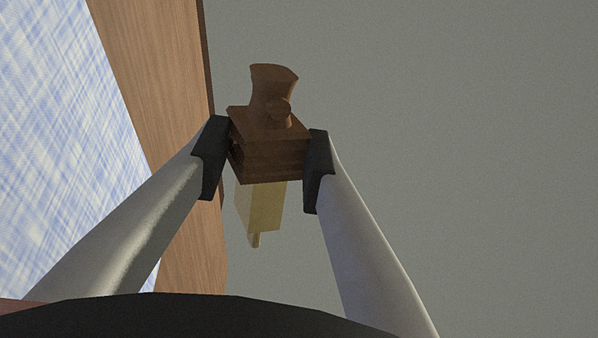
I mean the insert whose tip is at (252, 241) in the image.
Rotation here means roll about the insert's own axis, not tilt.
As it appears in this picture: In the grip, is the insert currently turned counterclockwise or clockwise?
Counterclockwise
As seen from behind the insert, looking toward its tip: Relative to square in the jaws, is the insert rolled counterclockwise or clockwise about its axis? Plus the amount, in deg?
22° counterclockwise
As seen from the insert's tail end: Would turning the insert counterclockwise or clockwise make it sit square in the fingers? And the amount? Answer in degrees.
22° clockwise
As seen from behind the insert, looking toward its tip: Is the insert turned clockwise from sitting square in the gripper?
No
